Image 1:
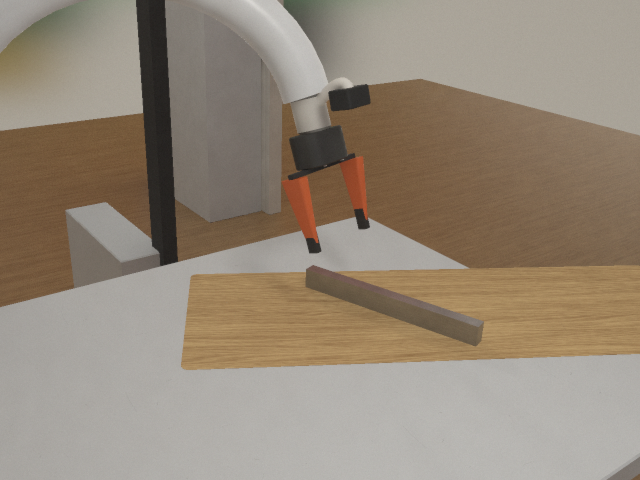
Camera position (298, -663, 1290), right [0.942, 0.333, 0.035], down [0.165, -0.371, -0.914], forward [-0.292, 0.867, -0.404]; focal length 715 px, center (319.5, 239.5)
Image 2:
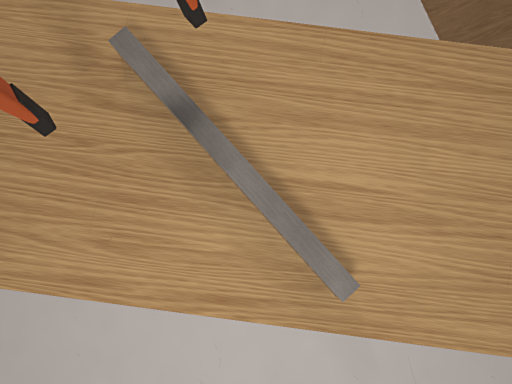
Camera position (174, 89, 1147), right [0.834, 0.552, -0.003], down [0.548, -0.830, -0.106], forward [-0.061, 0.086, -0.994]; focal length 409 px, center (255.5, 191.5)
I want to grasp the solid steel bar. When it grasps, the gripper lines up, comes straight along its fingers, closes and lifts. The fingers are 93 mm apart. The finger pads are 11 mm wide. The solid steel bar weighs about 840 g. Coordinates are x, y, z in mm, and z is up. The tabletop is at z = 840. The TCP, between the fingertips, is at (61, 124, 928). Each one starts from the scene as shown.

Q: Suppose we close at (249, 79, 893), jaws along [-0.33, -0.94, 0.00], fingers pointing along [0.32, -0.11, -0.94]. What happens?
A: The fingers miss it, and close on air.

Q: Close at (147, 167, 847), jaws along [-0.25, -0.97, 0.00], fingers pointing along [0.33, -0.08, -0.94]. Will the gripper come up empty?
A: Yes.

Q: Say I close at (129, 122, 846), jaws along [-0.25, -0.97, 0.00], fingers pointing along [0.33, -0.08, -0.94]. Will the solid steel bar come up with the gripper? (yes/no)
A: yes

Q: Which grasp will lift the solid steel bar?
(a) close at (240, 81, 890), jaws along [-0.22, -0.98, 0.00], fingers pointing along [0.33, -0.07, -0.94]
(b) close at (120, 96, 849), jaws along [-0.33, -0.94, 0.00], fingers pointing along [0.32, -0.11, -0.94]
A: (b)

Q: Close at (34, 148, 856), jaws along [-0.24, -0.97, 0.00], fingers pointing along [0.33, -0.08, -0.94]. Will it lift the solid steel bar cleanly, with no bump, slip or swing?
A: No

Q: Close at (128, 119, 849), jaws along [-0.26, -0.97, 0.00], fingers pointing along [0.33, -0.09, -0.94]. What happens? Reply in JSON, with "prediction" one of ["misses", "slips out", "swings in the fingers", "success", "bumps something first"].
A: {"prediction": "success"}

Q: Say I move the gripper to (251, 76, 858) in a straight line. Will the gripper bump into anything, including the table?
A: No

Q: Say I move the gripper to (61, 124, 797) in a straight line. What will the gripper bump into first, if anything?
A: The table
